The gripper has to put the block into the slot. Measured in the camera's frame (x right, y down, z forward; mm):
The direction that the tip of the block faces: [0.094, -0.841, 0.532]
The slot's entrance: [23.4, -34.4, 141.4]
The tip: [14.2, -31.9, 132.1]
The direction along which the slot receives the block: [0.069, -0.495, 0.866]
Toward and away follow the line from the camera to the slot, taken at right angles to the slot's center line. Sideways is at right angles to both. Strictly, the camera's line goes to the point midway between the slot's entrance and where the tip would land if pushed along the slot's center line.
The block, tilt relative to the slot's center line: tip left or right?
right
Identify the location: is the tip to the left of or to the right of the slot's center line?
left
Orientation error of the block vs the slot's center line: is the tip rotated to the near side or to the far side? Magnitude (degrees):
near side, 27°
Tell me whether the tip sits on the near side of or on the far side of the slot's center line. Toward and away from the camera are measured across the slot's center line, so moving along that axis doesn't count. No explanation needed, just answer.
near side
